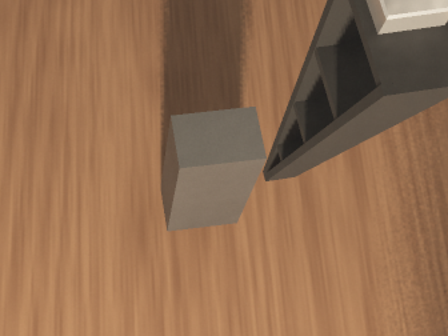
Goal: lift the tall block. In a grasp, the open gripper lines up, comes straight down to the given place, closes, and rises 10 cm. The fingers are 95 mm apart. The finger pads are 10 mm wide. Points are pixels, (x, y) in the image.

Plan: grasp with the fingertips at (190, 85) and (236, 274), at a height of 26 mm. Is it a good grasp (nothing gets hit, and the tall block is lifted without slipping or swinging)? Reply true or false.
true
